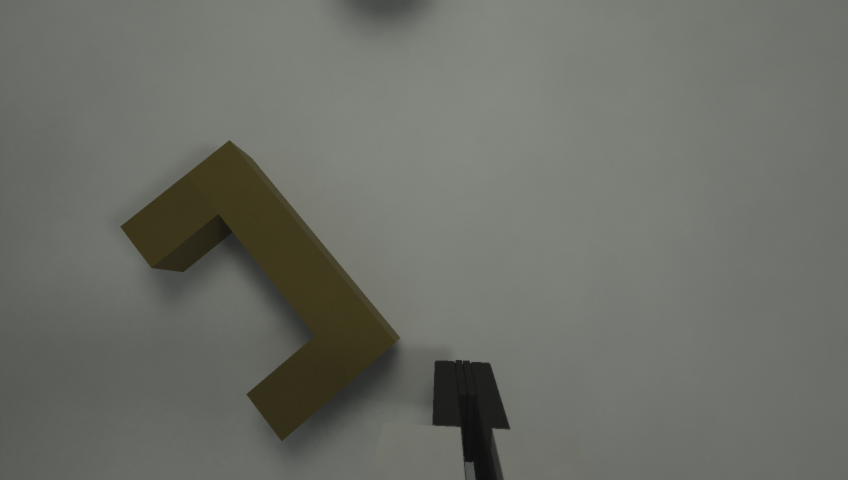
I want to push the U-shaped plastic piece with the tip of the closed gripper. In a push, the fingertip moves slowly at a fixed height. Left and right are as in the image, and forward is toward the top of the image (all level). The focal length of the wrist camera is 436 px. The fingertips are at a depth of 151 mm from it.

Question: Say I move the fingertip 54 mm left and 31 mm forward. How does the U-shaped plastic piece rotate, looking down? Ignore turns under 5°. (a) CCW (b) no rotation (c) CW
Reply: b

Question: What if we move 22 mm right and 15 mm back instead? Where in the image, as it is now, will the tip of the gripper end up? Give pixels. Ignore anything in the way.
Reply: (525, 435)

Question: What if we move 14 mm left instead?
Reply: (419, 388)

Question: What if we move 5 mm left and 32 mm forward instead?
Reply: (445, 294)

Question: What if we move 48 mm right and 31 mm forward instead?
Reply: (596, 297)
